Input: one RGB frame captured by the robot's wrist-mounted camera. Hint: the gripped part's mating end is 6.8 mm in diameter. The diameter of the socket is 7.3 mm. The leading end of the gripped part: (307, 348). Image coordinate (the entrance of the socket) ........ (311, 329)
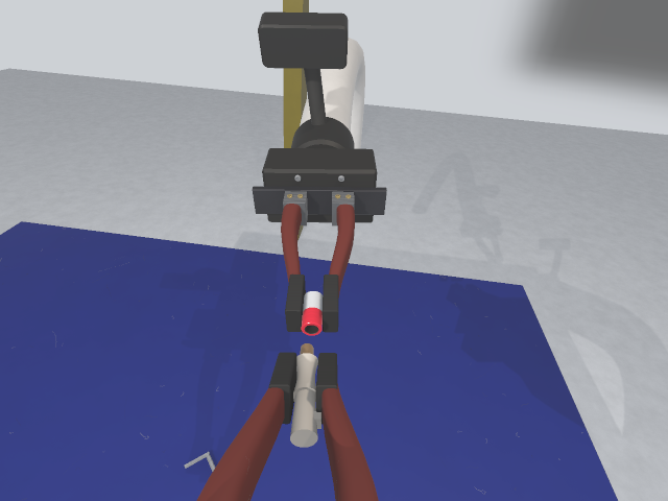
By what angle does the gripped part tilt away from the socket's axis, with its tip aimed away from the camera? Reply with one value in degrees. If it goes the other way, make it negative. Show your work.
Tip at (307, 348)
50 mm back along its center line: (304, 432)
If it were straight, that would be at (300, 446)
The difference has a component of 11.2 px toward the camera
At about 1.09 px/mm, that's 11.2 / 1.09 = 10.3 mm
Its rear end leans asin(10.3 / 50) = 12° that way, so its tip points away from the camera
=> 12
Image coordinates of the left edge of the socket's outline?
(304, 329)
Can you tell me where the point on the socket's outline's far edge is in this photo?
(311, 333)
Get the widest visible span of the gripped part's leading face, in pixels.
13
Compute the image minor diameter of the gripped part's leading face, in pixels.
10
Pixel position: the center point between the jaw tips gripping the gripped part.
(307, 369)
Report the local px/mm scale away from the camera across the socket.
1.2
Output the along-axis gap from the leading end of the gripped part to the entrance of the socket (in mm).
11.6
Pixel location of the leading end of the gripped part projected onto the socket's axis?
(310, 347)
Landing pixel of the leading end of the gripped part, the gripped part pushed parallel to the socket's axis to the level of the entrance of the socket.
(308, 330)
